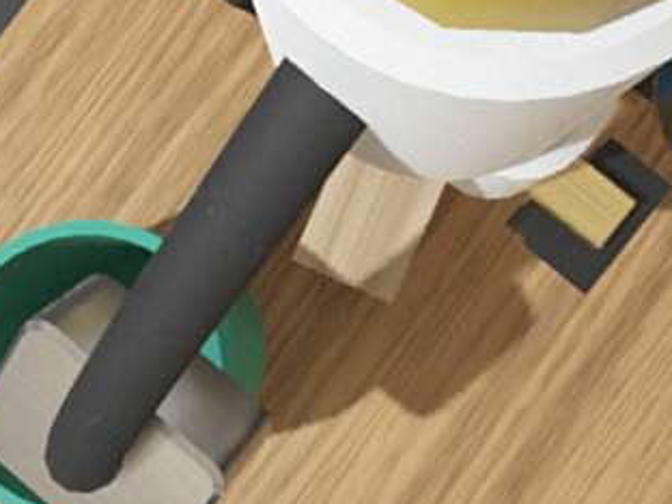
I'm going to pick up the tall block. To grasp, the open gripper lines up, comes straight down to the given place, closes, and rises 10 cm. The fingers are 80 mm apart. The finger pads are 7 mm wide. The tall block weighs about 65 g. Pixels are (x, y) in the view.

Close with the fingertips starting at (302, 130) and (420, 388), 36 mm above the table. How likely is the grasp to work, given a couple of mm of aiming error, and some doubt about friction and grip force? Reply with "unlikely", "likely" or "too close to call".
too close to call
